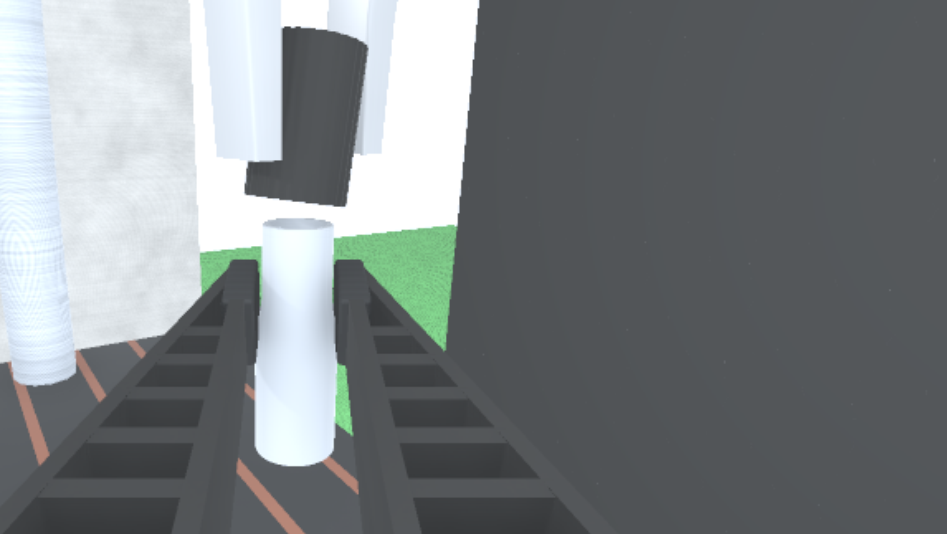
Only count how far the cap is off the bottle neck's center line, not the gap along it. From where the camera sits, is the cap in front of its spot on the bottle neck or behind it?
behind

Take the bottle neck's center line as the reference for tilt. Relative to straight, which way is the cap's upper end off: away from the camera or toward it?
Its upper end is off away from the camera.

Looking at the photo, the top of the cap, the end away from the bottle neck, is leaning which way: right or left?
right

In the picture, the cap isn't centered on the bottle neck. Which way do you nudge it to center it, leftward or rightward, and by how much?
Rightward, 1 mm

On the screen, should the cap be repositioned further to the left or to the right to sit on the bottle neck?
It should be repositioned further to the right.
